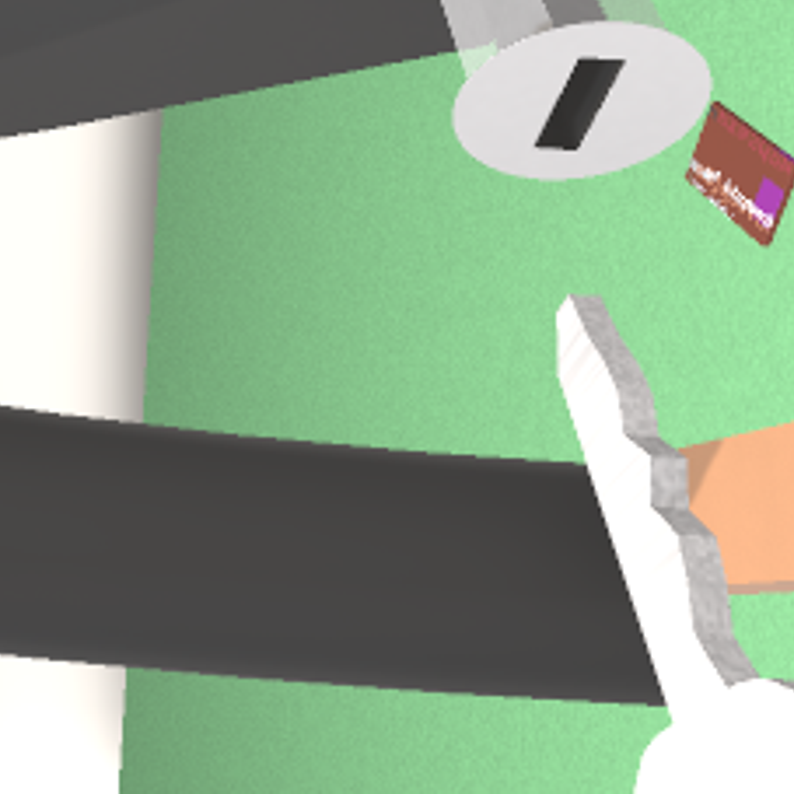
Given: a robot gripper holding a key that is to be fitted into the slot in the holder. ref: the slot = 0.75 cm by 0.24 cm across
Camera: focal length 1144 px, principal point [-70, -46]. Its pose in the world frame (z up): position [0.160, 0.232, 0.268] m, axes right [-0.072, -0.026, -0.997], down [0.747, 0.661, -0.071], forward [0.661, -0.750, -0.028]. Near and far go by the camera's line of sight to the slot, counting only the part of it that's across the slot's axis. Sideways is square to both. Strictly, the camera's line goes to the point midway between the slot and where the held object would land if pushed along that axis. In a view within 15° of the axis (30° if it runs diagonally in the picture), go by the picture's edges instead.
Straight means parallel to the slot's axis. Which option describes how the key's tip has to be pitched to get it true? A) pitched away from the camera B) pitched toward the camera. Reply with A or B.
A
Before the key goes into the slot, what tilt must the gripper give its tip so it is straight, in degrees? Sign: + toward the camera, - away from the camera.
-3°
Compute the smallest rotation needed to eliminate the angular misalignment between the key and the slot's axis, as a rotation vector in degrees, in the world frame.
[2, 0, 2]
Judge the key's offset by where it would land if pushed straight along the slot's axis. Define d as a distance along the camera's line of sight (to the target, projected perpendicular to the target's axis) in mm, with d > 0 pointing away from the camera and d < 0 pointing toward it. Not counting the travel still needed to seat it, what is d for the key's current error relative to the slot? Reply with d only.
15
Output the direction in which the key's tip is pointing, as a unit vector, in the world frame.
[-0.04, -1.00, -0.06]
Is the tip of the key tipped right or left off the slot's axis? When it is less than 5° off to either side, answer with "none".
none
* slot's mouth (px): [577, 105]
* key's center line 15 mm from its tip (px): [673, 566]
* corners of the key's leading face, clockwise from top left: [568, 294], [600, 296], [588, 313], [556, 311]
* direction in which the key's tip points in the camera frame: [0.08, -0.68, 0.73]
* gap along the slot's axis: 0.003 m
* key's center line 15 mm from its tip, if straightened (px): [669, 561]
